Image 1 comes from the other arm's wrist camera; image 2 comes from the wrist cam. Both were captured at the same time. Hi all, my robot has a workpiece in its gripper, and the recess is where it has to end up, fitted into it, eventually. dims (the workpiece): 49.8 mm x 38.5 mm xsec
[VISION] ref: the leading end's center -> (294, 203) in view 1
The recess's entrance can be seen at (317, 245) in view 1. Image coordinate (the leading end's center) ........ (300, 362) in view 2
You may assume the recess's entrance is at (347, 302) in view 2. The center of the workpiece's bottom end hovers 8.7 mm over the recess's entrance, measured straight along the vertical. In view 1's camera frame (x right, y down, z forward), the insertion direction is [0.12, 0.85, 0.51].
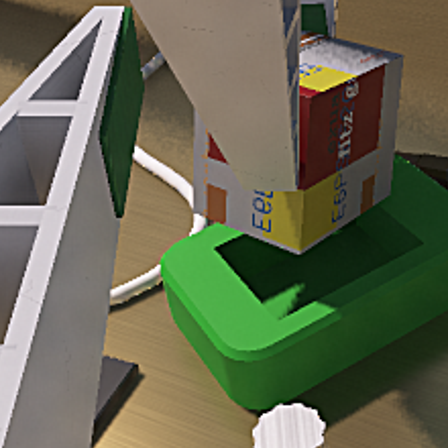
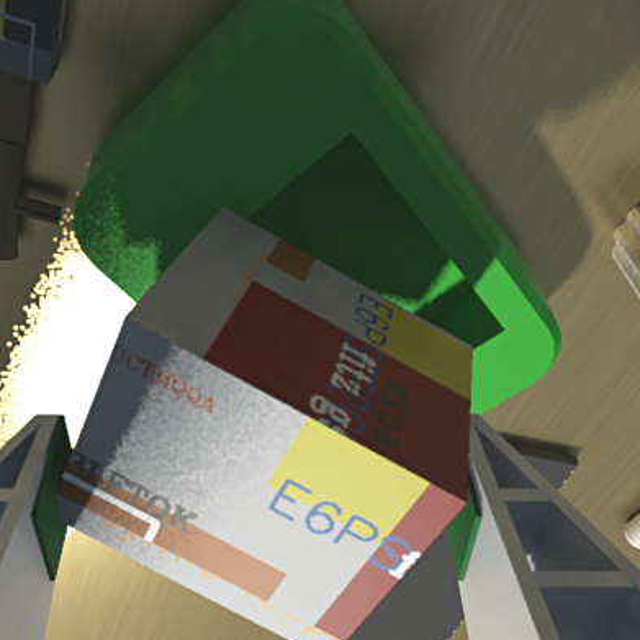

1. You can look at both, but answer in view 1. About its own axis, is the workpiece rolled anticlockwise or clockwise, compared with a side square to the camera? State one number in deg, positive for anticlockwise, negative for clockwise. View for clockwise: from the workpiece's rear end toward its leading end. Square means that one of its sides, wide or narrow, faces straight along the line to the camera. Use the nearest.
-33.3
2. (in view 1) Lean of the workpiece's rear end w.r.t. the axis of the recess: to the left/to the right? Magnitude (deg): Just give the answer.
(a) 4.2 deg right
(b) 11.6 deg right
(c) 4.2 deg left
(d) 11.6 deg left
b
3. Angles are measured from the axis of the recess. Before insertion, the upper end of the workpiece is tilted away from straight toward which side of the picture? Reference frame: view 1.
Right
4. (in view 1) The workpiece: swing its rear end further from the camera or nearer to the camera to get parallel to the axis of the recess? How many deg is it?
nearer, 10.8 deg
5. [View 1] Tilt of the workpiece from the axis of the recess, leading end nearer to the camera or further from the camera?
nearer
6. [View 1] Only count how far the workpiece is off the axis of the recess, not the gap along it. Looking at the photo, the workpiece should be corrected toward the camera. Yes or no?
Yes
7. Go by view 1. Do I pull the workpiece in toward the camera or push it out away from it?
Pull it in toward the camera, 11 mm.
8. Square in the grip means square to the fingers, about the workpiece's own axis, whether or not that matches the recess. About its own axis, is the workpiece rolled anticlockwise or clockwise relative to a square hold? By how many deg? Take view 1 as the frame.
clockwise, 25.3 deg
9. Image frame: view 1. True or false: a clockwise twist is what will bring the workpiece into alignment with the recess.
True
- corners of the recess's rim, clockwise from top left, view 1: (213, 248), (350, 181), (424, 243), (277, 321)
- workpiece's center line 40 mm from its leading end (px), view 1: (302, 79)
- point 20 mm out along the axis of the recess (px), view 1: (309, 192)
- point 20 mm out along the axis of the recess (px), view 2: (357, 365)
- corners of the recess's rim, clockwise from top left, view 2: (181, 273), (351, 131), (505, 330), (345, 429)
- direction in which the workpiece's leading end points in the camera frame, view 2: [0.23, -0.57, 0.79]
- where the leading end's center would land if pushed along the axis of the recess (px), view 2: (299, 336)
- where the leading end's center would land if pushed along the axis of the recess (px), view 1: (297, 225)
